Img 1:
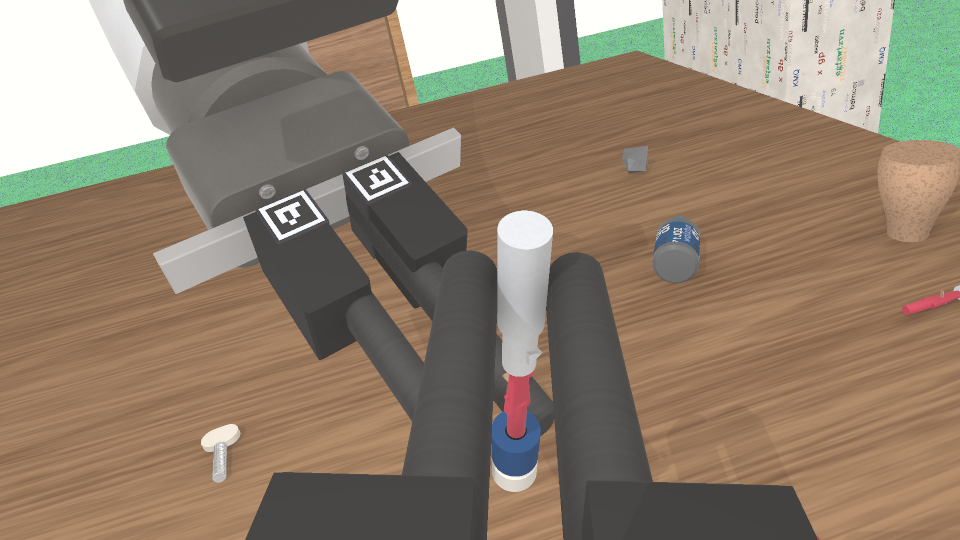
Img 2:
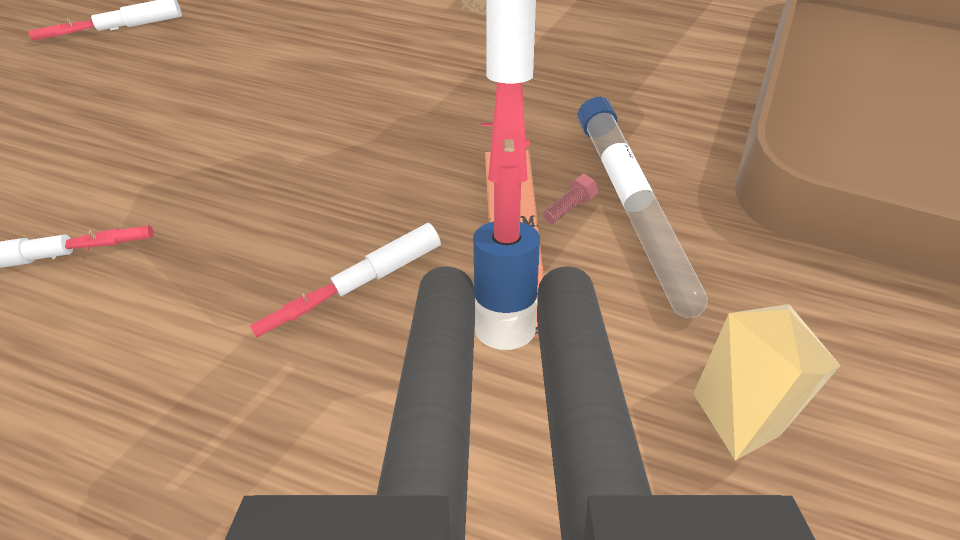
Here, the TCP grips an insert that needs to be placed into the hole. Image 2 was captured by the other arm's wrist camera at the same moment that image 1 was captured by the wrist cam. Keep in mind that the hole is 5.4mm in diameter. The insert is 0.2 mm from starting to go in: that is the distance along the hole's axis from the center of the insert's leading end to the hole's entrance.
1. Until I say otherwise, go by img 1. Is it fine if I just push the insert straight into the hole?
Yes. It's lined up and straight, so guide it straight in.
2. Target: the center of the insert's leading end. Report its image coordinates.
(516, 429)
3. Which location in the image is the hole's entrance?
(515, 430)
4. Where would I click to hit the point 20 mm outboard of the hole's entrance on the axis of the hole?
(517, 386)
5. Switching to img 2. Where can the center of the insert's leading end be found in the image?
(506, 236)
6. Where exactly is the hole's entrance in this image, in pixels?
(506, 237)
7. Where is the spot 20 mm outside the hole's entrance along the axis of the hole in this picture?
(508, 136)
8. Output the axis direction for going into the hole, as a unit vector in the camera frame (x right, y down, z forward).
[0.00, 0.82, 0.57]
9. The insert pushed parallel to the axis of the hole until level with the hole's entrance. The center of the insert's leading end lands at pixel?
(506, 237)
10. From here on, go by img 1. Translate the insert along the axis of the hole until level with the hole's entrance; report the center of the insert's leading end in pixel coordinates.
(516, 430)
